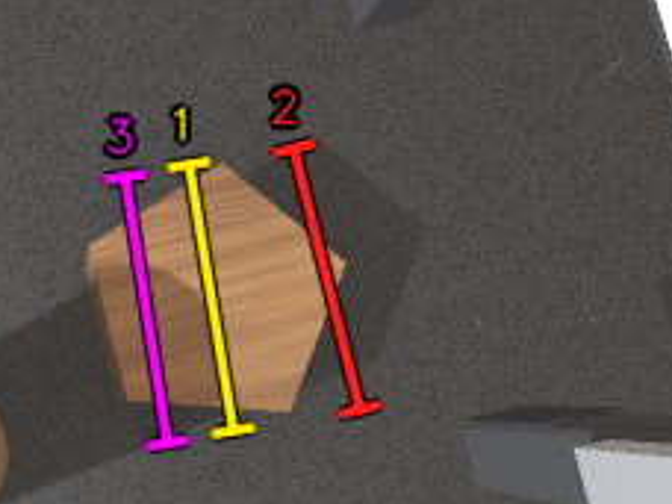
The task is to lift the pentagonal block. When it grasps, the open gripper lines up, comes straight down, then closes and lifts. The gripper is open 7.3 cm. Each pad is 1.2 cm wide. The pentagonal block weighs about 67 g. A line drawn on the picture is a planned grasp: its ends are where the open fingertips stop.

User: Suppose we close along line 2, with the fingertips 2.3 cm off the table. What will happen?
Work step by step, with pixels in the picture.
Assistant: Open fingertips: (293, 148) and (360, 409)
Way in: clear.
The fingers overlap it by 1.8 cm from their tips.
They only catch its edge, so the first finger pushes it aside.
Answer: A finger catches its edge, and pushes it aside.
